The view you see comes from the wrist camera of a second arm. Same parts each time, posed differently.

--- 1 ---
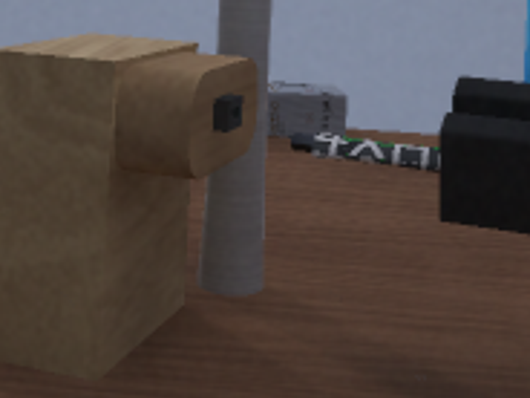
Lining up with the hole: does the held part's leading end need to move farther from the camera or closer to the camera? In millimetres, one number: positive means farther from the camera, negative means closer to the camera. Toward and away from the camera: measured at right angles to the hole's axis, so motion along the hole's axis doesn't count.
+0.4
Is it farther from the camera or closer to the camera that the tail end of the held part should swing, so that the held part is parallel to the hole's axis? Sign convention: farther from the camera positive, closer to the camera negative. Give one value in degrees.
-4.6
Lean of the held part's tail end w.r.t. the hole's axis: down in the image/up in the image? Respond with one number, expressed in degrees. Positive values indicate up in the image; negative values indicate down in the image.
-0.4
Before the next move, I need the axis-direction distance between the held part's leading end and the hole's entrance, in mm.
13.6

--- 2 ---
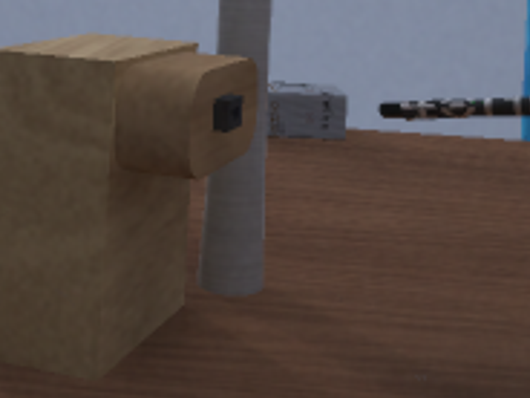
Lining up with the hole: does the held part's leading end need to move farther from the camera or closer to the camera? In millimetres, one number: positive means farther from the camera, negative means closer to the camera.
-0.1
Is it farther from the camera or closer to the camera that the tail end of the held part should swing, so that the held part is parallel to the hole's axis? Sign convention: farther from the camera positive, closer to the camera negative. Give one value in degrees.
+1.6
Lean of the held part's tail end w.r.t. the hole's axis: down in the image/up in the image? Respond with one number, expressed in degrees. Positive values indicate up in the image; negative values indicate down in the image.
+7.6
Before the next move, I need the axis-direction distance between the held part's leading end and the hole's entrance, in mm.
32.3

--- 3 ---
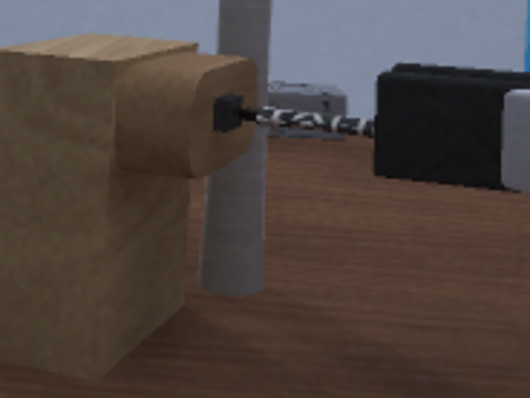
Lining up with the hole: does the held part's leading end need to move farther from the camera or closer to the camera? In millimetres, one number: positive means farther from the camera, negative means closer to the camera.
-3.1
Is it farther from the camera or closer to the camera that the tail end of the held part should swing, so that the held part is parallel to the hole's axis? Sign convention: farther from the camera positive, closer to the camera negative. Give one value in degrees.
+3.3
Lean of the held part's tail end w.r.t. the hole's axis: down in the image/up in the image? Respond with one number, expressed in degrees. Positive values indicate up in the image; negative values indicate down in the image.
-0.4
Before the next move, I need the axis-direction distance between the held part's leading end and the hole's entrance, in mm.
0.3

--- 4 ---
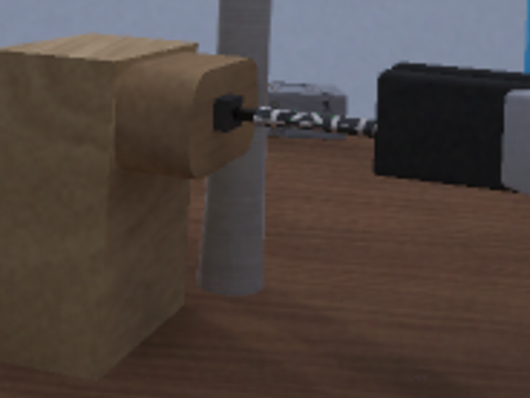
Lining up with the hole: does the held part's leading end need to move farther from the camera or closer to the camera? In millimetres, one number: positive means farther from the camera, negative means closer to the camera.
0.0
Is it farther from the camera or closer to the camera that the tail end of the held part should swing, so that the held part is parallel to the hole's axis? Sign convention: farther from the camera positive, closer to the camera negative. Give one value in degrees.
0.0
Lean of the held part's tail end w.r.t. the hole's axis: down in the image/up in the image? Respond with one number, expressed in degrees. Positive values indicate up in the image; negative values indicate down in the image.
0.0
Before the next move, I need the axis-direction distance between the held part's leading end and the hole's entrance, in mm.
0.4
